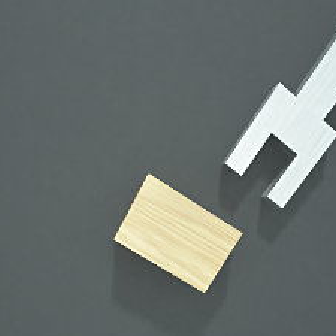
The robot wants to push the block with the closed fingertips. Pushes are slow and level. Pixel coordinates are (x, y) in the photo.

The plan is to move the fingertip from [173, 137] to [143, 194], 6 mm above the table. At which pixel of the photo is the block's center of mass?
[175, 235]

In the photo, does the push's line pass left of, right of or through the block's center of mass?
Left of it

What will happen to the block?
It slides, and turns counterclockwise by about 30° (seen from above).
